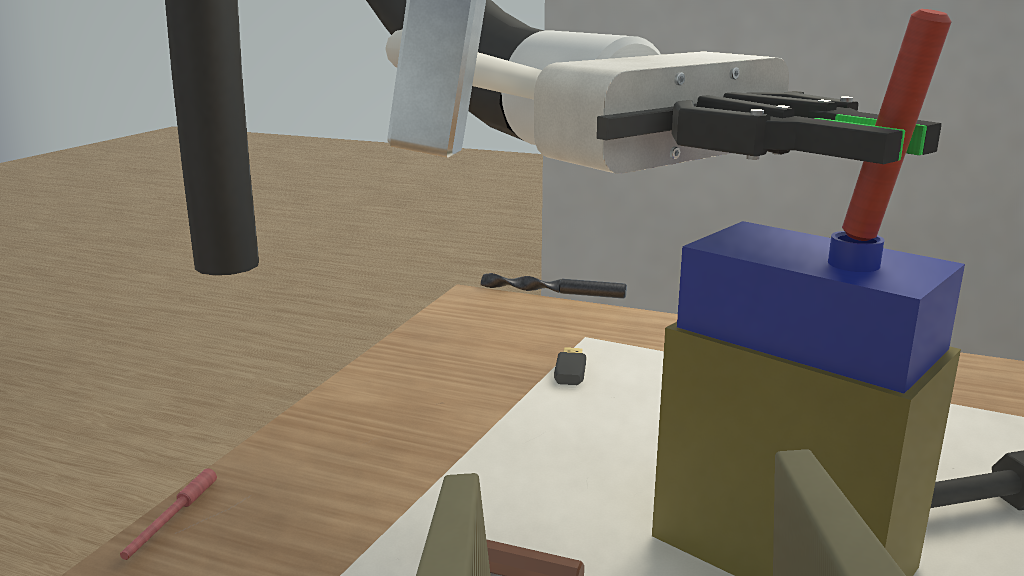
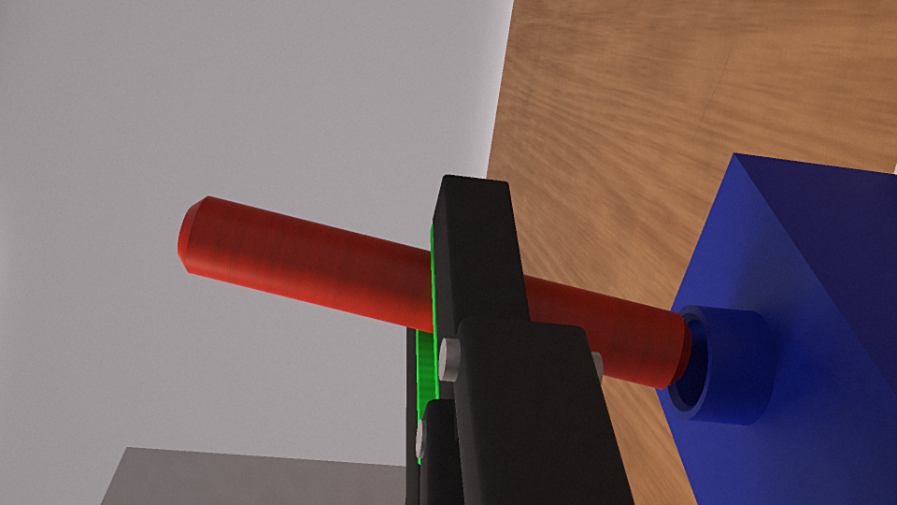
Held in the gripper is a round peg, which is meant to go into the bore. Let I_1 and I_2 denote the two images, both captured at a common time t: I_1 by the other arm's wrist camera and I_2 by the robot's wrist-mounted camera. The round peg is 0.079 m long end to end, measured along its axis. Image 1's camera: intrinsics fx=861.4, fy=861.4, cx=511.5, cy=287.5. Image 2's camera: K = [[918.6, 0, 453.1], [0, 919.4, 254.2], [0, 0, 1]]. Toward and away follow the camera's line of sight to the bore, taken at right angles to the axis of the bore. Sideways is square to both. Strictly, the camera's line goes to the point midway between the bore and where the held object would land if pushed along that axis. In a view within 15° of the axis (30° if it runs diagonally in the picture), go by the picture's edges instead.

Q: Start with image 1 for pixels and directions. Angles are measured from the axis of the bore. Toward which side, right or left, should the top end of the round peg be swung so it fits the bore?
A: left
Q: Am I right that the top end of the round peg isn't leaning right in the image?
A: No
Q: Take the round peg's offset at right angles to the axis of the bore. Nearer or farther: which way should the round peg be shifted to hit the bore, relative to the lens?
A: Farther
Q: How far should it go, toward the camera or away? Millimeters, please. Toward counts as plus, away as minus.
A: -1 mm
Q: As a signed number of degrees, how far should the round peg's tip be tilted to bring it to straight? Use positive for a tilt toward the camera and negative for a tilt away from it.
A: +5.6°
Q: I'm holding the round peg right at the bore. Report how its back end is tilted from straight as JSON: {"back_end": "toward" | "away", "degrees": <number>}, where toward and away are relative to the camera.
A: {"back_end": "toward", "degrees": 5.6}
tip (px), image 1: [857, 235]
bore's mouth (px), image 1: [857, 237]
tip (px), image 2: [681, 354]
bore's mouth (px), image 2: [685, 362]
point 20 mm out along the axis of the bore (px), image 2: [563, 350]
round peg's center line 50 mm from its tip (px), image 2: [372, 277]
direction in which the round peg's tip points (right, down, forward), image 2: [0.97, 0.24, 0.03]
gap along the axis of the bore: 1 mm
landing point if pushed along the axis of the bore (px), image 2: [687, 354]
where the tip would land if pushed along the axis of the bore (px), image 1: [857, 238]
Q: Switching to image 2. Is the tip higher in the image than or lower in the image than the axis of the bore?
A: higher
